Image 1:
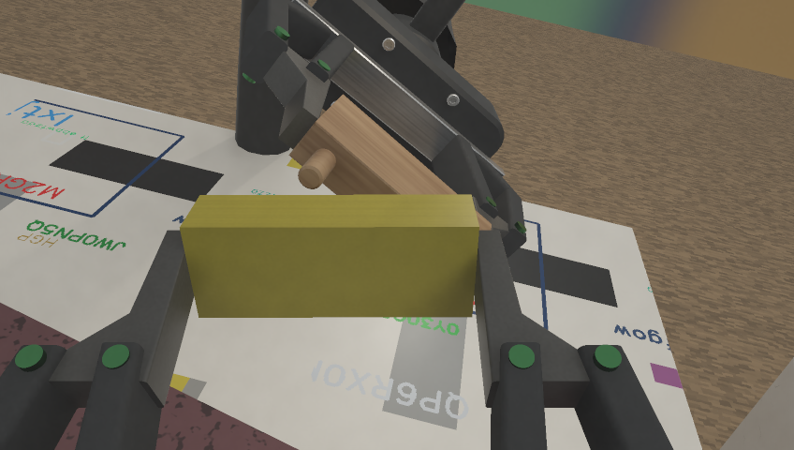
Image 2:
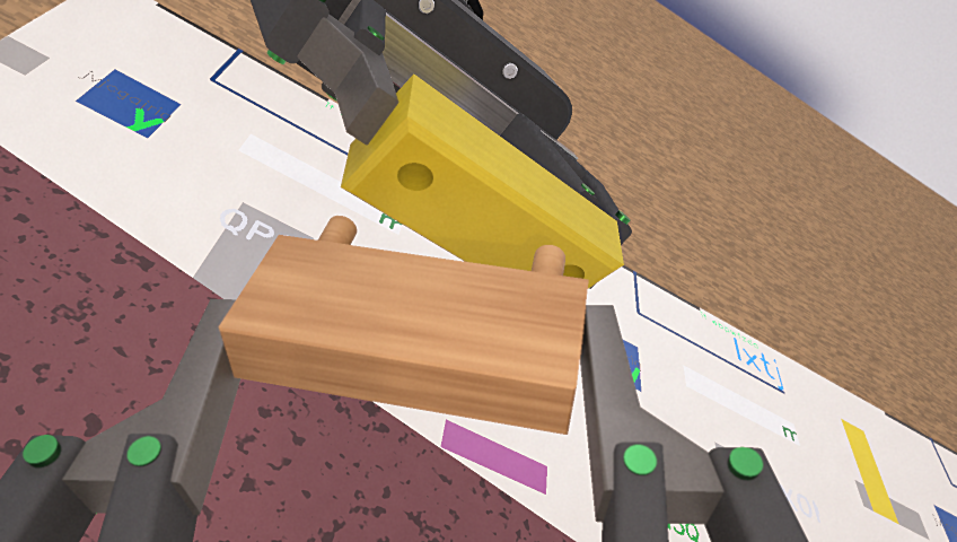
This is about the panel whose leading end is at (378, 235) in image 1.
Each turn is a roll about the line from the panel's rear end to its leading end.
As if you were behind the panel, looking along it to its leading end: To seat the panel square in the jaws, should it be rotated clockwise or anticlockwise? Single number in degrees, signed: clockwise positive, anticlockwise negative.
-2
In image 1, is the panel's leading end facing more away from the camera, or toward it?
Toward
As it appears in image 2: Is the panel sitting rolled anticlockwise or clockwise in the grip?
Clockwise
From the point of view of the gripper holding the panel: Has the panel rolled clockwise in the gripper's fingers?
Yes
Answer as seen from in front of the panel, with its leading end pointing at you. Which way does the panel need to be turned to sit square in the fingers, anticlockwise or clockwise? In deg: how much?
2° clockwise
